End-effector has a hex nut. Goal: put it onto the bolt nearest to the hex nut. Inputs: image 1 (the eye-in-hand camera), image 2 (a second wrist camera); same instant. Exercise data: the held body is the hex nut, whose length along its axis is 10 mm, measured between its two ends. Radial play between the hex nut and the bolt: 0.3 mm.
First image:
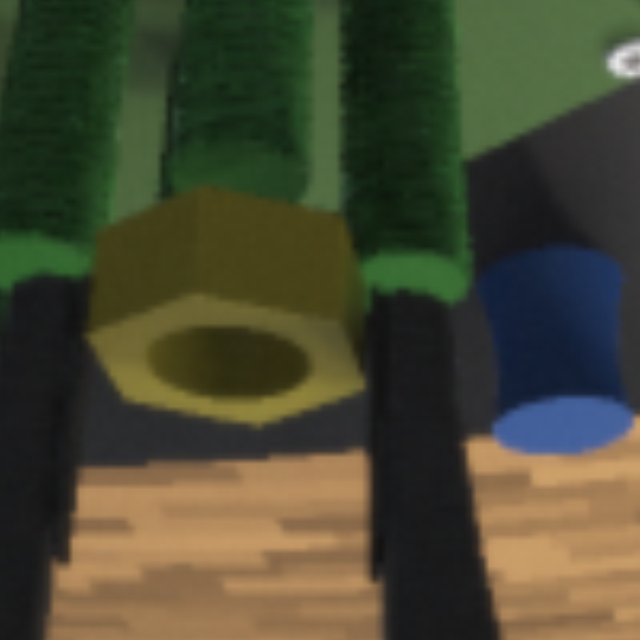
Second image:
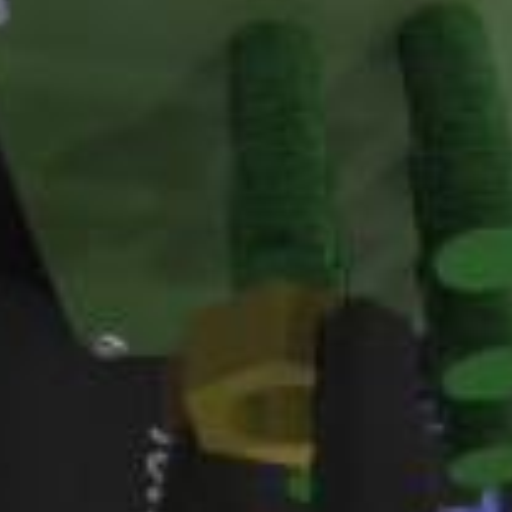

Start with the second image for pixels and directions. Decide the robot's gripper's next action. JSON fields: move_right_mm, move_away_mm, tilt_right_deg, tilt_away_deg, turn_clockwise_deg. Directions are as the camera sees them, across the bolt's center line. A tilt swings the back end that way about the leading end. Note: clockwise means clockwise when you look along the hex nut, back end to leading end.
{"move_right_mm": 0.0, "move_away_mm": 0.0, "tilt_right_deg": 0, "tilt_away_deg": 0, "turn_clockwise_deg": 0}
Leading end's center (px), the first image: (234, 256)
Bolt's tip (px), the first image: (238, 184)
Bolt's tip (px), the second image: (283, 284)
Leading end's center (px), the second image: (286, 337)
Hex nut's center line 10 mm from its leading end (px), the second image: (290, 415)
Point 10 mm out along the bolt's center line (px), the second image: (287, 358)
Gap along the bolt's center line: 7 mm
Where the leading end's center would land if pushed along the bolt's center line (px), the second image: (283, 284)
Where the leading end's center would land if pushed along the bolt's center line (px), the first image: (238, 184)
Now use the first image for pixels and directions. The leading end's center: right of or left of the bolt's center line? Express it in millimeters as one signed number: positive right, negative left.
0
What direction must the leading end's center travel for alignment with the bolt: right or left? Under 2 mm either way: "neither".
neither
